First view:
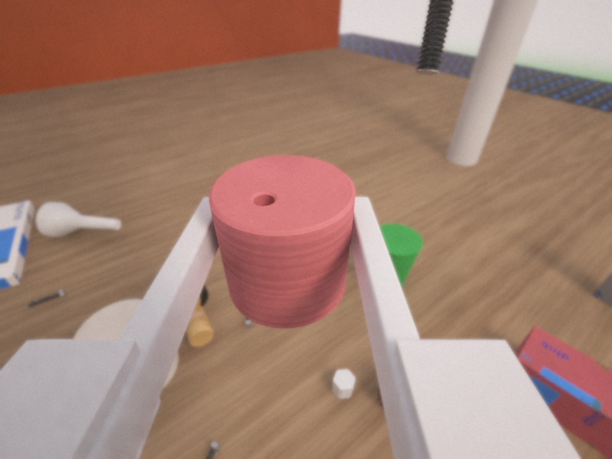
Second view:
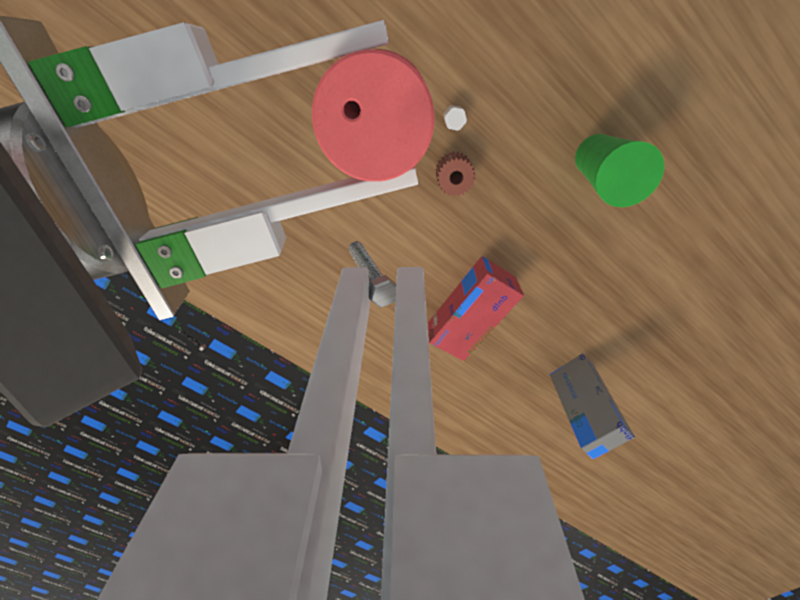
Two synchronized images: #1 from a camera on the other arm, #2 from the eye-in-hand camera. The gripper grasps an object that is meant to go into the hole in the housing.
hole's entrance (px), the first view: (263, 198)
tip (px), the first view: (426, 73)
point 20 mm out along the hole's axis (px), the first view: (255, 113)
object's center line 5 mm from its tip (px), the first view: (433, 40)
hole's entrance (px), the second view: (351, 110)
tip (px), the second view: (355, 247)
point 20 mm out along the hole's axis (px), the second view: (342, 120)
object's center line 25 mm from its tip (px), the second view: (383, 292)
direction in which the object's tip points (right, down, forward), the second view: [-0.34, -0.50, 0.80]
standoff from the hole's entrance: 29 mm
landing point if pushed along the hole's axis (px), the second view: (364, 212)
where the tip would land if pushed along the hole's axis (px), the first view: (397, 209)

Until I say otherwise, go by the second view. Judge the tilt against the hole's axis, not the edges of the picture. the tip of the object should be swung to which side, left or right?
right

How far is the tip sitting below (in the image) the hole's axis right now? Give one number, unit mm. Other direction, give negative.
31

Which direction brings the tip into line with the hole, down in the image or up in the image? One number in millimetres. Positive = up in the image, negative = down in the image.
31
